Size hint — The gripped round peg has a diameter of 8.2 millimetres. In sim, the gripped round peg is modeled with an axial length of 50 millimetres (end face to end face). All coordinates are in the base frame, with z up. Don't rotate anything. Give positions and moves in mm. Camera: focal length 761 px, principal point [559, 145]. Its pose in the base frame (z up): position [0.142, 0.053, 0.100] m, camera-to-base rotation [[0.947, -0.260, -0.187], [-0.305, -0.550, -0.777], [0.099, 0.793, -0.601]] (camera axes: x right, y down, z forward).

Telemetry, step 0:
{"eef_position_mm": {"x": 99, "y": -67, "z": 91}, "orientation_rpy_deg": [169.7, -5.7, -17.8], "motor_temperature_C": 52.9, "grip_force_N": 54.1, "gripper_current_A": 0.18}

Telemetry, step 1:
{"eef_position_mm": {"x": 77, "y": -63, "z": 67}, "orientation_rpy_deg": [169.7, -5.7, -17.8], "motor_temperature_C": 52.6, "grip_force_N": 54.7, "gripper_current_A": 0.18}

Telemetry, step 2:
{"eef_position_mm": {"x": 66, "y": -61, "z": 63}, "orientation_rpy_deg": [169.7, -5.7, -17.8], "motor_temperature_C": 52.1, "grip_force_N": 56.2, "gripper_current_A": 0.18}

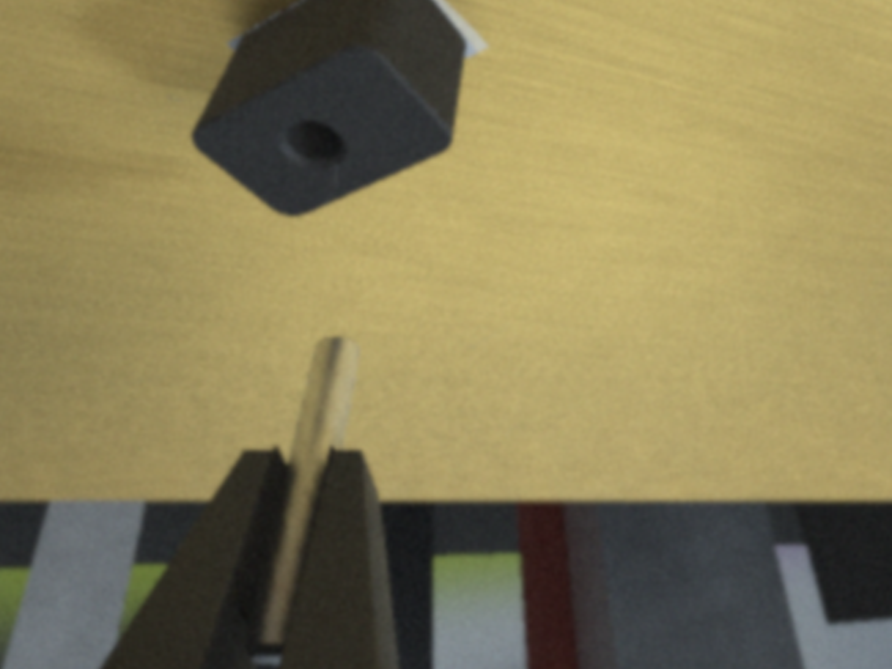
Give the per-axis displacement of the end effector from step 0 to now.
{"x": -33, "y": 6, "z": -28}
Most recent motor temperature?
52.1 C
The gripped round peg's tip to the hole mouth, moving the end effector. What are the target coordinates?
{"x": 83, "y": -23, "z": 49}
